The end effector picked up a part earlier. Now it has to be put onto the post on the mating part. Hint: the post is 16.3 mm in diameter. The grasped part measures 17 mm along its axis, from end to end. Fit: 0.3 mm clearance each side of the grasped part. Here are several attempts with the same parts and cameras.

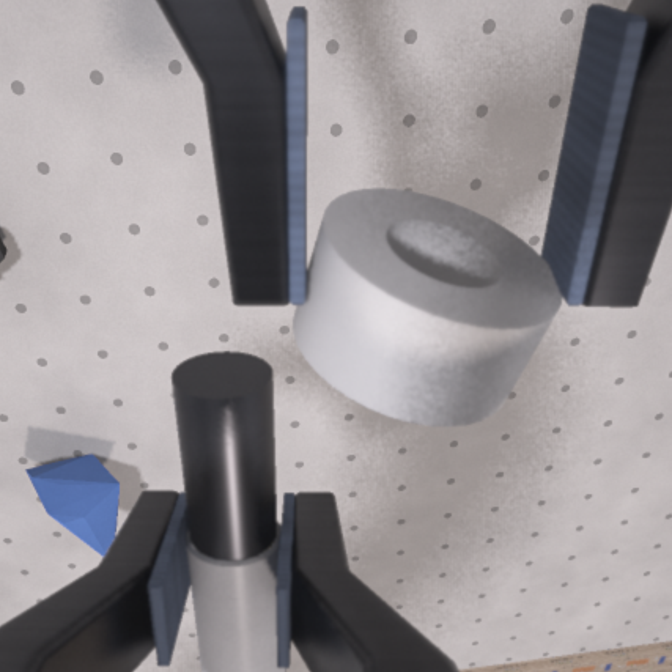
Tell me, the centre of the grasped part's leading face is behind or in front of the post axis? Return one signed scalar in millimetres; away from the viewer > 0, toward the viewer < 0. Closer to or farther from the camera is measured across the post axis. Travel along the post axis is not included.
-3
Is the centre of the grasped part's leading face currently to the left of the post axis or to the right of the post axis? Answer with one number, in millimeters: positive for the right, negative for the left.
28
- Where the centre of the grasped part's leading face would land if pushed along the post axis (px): (399, 381)
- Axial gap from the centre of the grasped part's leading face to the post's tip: 5 mm

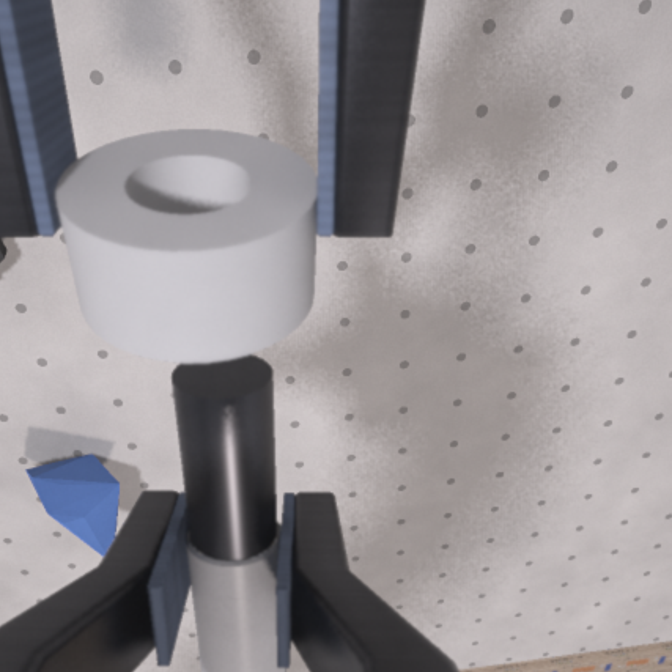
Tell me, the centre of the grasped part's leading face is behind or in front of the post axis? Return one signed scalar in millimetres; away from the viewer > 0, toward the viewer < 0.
0
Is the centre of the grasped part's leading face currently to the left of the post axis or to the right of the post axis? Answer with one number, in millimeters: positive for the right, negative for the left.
-3
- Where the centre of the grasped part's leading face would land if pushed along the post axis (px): (205, 373)
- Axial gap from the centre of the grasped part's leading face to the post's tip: 13 mm

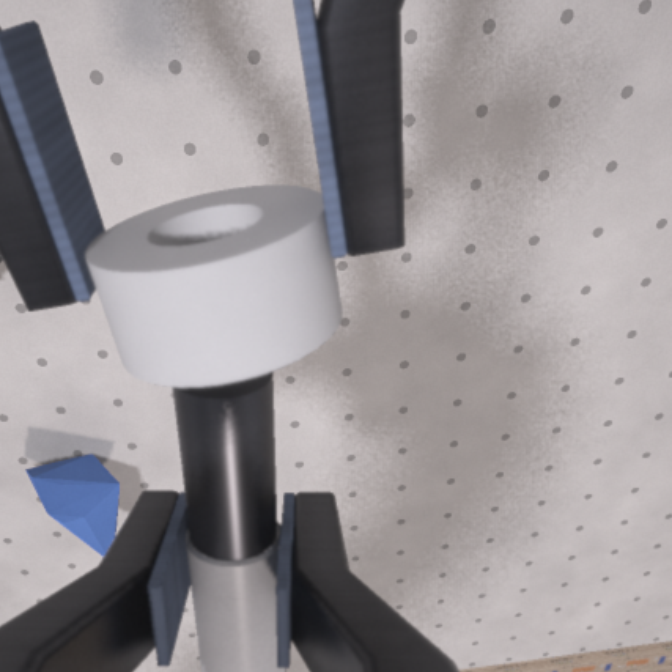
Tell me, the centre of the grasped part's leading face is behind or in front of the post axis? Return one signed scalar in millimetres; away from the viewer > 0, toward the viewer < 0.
0
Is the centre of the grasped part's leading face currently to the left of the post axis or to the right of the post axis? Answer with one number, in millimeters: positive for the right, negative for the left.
2
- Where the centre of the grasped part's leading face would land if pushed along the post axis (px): (234, 373)
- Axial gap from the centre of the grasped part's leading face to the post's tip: 7 mm

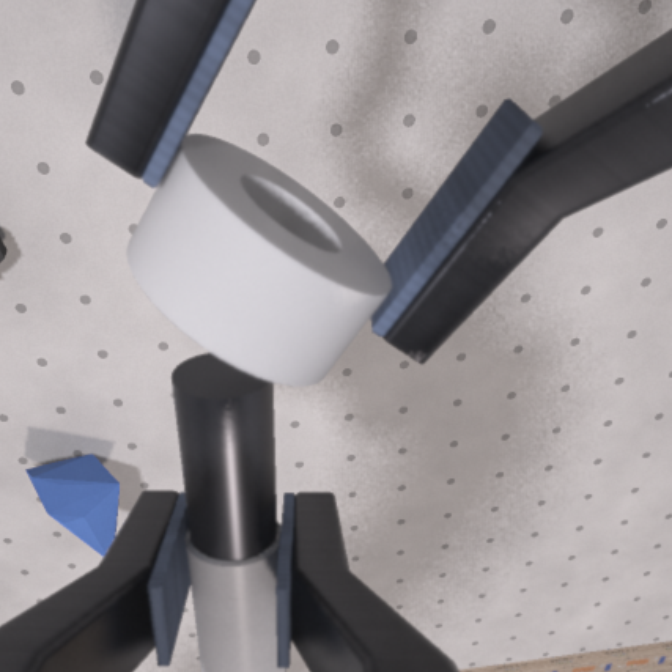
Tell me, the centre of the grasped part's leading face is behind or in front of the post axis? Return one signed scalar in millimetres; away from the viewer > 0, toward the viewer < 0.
-1
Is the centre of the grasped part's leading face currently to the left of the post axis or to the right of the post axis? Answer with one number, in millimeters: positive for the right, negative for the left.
2
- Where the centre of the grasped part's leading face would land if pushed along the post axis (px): (236, 375)
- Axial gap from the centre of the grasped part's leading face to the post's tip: 11 mm

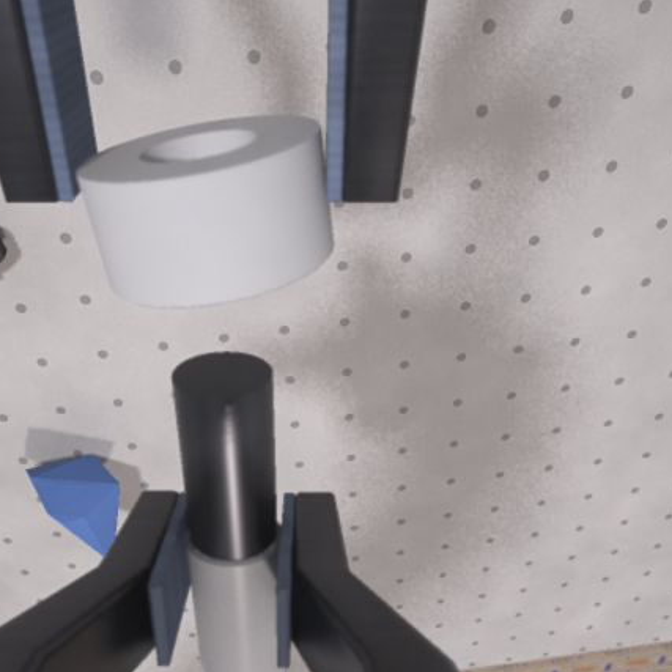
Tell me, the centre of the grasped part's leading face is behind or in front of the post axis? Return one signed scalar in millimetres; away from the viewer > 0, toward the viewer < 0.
5
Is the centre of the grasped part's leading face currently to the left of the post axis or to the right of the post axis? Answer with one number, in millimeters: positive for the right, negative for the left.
1
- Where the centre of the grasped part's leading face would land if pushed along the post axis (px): (228, 358)
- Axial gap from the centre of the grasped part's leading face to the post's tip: 16 mm

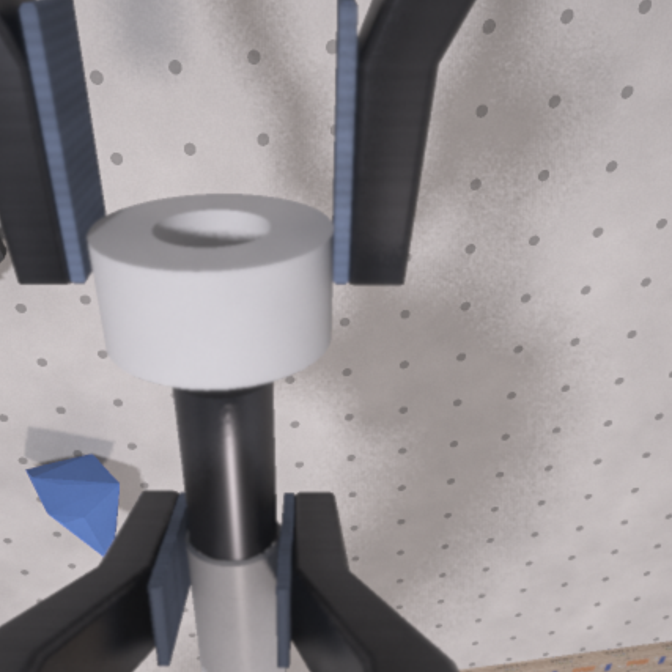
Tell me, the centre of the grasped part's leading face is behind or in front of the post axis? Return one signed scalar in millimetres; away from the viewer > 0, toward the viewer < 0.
0
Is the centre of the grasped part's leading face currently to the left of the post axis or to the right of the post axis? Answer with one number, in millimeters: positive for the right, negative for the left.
0
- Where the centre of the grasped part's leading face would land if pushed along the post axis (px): (222, 373)
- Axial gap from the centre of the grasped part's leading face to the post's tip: 6 mm

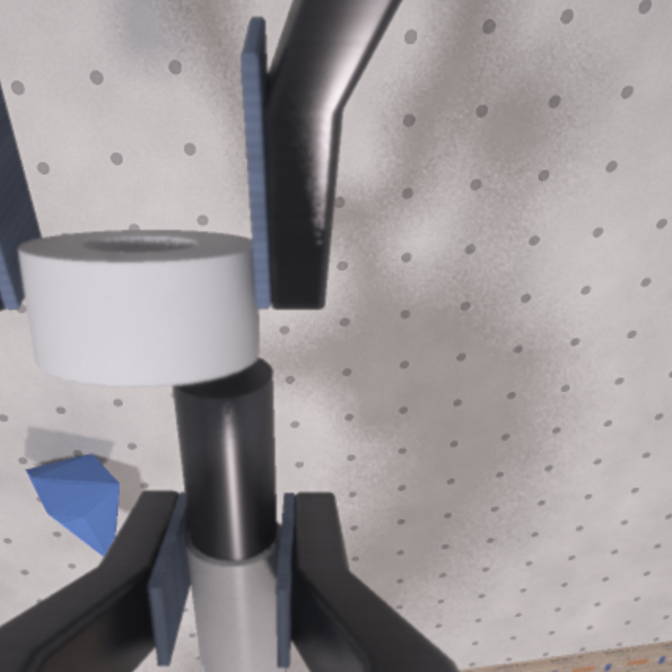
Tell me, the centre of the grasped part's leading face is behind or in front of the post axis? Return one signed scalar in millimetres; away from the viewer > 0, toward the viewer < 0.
2
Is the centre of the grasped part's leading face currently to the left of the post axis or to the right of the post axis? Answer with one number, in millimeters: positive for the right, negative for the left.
-11
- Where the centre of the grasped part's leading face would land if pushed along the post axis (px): (152, 373)
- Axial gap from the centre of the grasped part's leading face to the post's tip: 3 mm

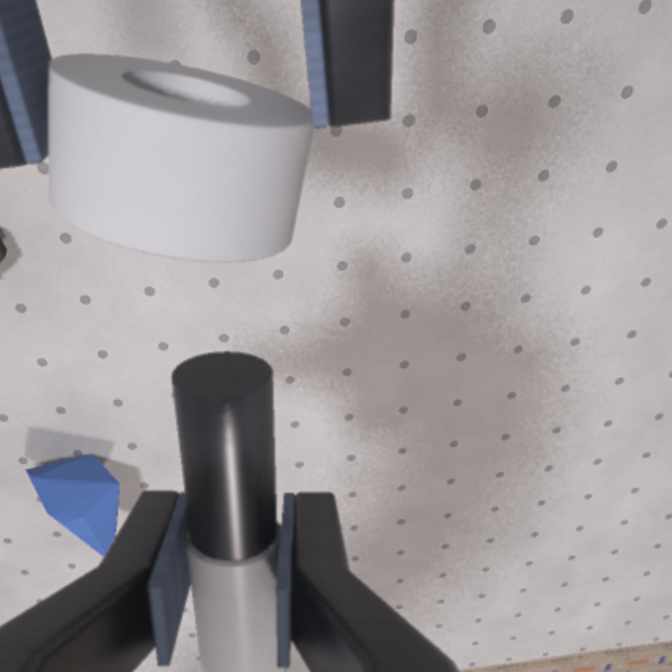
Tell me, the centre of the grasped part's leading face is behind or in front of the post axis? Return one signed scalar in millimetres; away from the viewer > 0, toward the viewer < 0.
4
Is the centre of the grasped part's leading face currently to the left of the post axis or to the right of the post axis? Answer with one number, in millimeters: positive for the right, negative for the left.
-5
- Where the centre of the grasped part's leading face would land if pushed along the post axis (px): (189, 365)
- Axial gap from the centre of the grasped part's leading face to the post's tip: 24 mm
